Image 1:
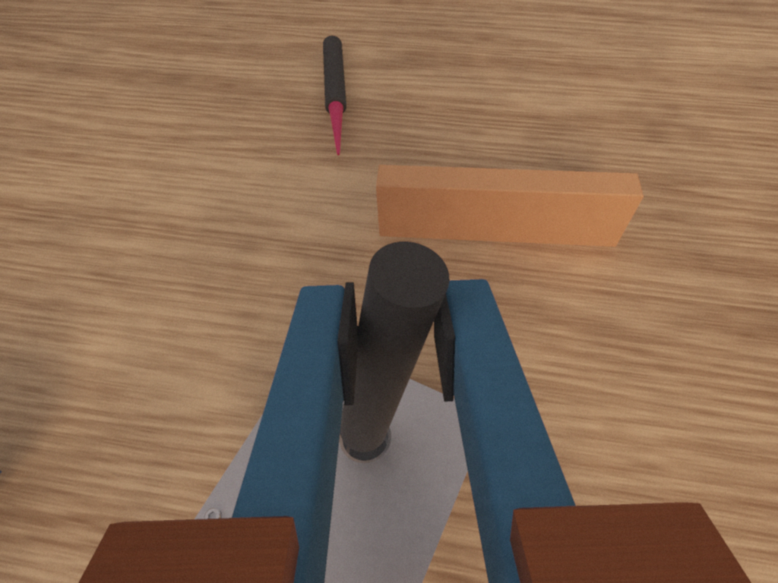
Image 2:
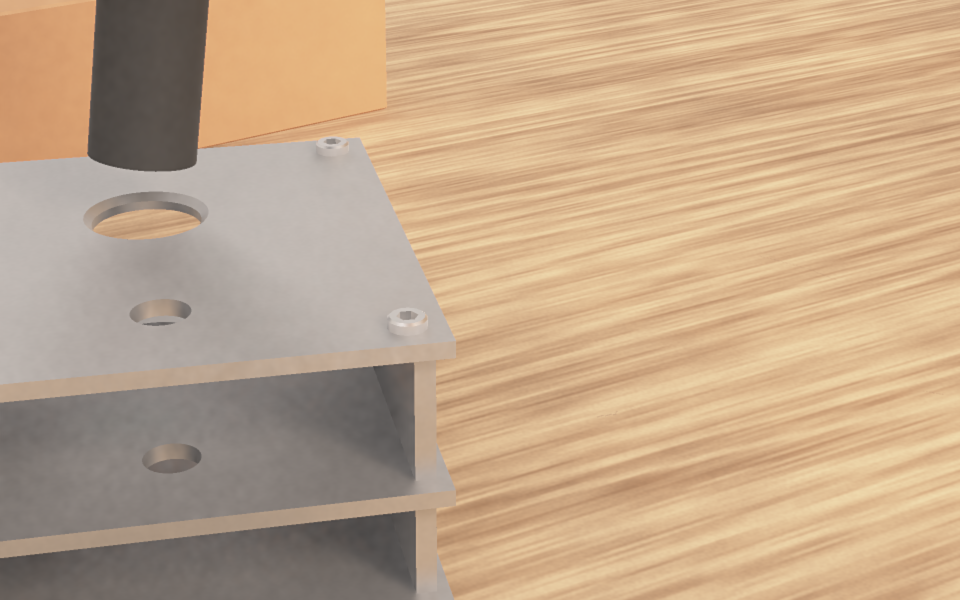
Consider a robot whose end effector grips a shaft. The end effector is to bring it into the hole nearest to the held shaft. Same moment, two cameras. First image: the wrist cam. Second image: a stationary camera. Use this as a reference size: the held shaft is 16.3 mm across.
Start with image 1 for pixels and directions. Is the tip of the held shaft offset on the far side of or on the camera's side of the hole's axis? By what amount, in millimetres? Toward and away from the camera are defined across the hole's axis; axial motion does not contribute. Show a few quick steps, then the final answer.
Image 1: lower end at (363, 428), hole at (365, 436)
Image 2: lower end at (142, 157), hole at (146, 214)
Let g be the gap along the axis, d the offset away from image 1's camera, and s the offset to the right in image 1
s ≈ 0.0 mm
In image 1 it looks 2.7 mm out along the axis: 0.3 g + 0.95 d = 2.7
In image 2 it looks 8.7 mm out along the axis: 0.92 g + 0.28 d + 0.26 s = 8.7
Solving: g = 9.5 mm, d = -0.2 mm
Answer: camera's side, 0.2 mm
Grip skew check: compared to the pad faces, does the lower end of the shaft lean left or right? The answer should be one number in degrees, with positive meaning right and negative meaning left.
-10
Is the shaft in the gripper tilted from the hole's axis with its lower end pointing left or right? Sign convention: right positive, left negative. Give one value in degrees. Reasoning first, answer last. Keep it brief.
Lower end at (363, 428)
50 mm back along its center line: (382, 364)
If it were straight, that would be at (349, 368)
The difference has a component of 33.1 px right
At about 3.8 px/mm, that's 33.1 / 3.8 = 8.7 mm
Its rear end leans asin(8.7 / 50) = 10° that way, so its lower end points left
Answer: -10
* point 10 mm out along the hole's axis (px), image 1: (362, 427)
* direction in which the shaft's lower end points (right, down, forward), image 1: [-0.14, 0.56, 0.82]
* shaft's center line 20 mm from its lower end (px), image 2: (151, 26)
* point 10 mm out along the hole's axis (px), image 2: (141, 153)
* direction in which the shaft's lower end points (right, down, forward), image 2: [-0.12, 0.94, 0.31]
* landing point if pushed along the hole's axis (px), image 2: (146, 215)
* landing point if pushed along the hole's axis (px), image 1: (365, 436)
